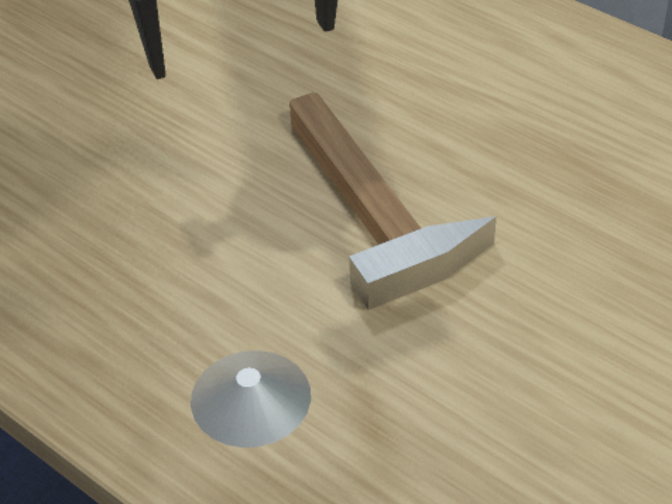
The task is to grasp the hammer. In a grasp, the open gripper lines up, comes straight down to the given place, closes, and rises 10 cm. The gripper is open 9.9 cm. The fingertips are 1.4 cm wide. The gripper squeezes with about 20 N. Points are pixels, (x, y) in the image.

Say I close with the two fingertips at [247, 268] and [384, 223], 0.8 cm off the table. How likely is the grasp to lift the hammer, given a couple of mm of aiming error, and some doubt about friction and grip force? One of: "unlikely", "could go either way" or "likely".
unlikely
